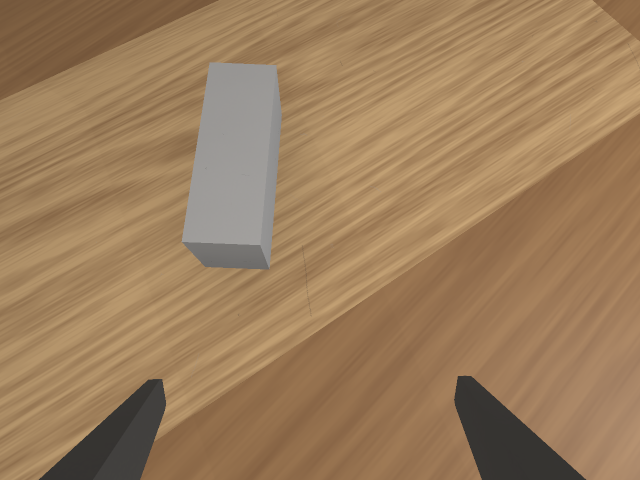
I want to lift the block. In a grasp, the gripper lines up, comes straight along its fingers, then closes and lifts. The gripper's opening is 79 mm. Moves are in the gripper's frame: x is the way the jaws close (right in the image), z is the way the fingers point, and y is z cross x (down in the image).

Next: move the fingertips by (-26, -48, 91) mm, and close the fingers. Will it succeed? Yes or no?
Yes
